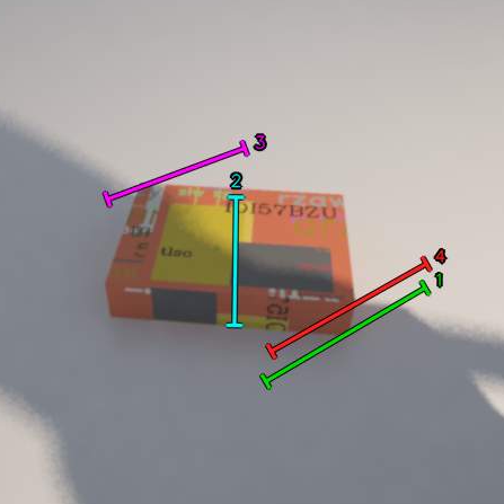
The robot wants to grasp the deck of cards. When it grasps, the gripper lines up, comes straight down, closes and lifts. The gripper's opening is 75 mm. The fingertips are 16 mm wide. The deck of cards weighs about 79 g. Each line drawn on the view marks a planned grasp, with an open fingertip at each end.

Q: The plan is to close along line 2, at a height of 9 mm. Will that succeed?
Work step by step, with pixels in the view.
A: Open fingertips: (234, 325) and (236, 197)
Way in: clear.
The fingers overlap it by 9 mm from their tips.
Width at the pads: 63 mm
Once gripped, the pads press on it head-on.
Weight: about 79 g
Center of mass: (233, 251), 1 mm horizontally from the middle of where it's gripped
The pads can hold that.
Answer: Yes
